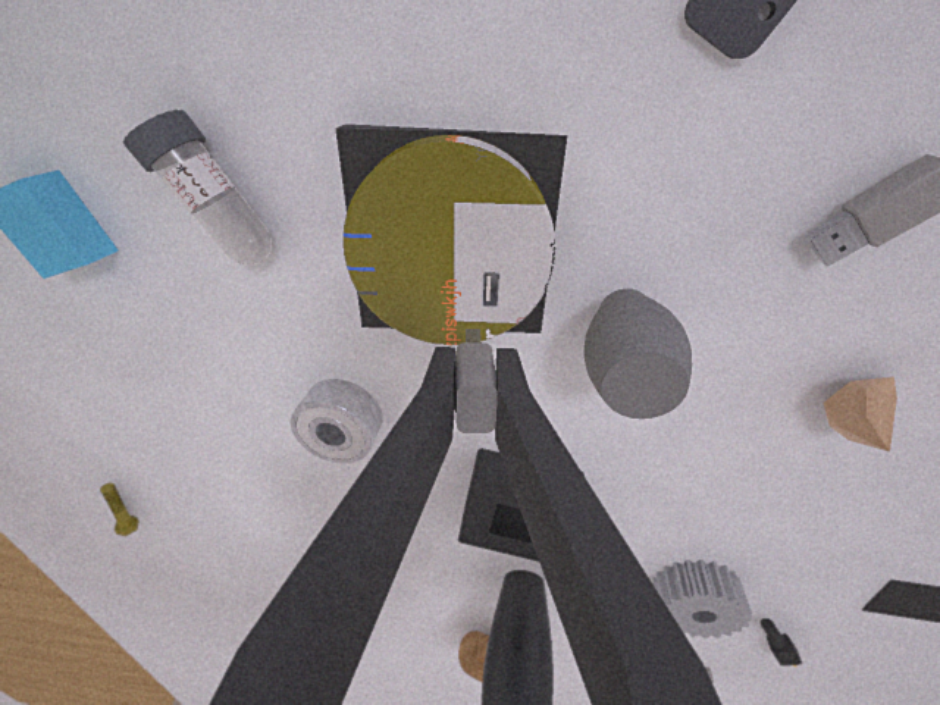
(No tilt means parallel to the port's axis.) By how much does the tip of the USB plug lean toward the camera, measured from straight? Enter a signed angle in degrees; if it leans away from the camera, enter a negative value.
-5°
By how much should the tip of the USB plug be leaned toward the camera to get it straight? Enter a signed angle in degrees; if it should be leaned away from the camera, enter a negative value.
5°
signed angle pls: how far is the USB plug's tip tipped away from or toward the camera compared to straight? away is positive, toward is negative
+5°
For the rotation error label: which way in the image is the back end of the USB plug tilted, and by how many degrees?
Right, 3°
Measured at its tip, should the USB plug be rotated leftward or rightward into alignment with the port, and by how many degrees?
Rightward, 3°
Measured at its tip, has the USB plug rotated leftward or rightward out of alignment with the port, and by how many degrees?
Leftward, 3°
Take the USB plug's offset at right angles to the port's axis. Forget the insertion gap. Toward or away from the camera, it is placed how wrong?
Too far away from the camera
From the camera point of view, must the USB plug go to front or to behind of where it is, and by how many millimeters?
To front, 7 mm
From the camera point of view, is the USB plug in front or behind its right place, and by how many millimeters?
Behind, 7 mm
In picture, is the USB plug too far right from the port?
No
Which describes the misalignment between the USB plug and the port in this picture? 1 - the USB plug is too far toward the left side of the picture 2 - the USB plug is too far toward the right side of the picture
1
